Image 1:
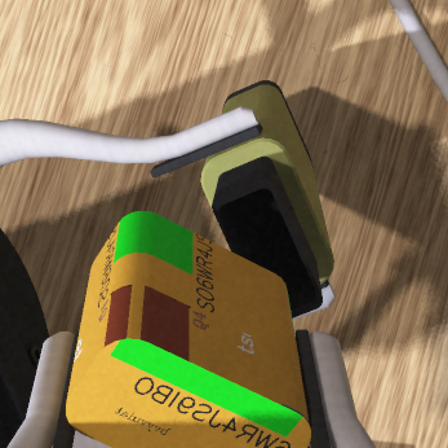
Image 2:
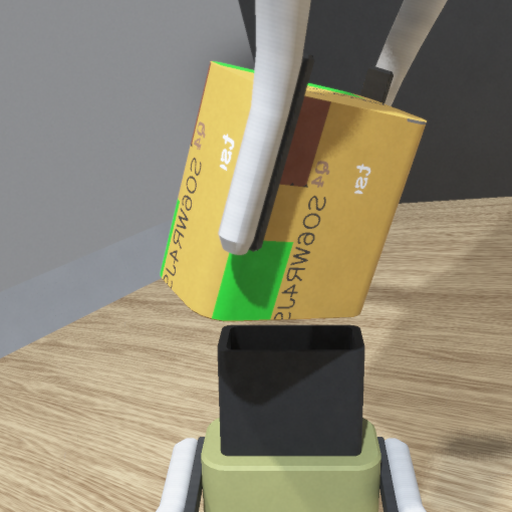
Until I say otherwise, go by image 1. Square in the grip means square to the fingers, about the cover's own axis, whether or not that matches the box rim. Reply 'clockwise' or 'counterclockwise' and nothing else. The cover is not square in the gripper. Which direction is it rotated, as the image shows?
clockwise
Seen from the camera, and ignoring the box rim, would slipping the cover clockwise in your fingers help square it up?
No
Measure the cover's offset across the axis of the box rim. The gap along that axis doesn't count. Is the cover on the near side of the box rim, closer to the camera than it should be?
No
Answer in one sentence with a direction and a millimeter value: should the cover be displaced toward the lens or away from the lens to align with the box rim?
It should be displaced 2.7 mm toward the lens.
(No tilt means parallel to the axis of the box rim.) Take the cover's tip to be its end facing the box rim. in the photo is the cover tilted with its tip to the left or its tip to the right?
left
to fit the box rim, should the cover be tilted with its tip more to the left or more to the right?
right
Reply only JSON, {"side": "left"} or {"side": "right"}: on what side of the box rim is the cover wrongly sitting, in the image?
{"side": "left"}
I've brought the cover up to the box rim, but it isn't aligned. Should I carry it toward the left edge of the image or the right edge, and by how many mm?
The right edge, 12.8 mm
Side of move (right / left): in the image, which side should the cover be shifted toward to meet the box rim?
Right
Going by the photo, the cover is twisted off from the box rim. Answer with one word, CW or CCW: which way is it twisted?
CCW
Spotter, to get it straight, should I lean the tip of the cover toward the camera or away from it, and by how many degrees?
Away from the camera, 14.6°
